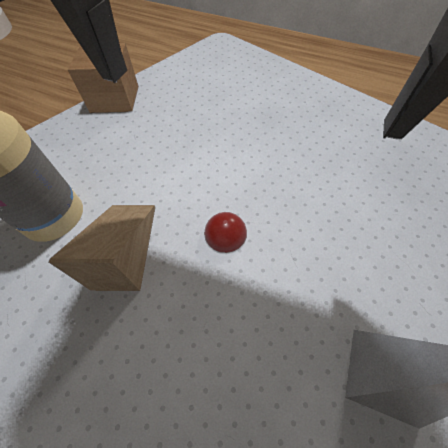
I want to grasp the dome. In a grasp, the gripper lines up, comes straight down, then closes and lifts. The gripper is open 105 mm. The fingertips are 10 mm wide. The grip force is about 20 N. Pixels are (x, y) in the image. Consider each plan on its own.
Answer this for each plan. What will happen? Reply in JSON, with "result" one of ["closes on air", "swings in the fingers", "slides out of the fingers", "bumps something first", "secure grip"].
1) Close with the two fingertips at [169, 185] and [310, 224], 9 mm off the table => {"result": "closes on air"}
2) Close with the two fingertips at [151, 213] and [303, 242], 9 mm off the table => {"result": "bumps something first"}
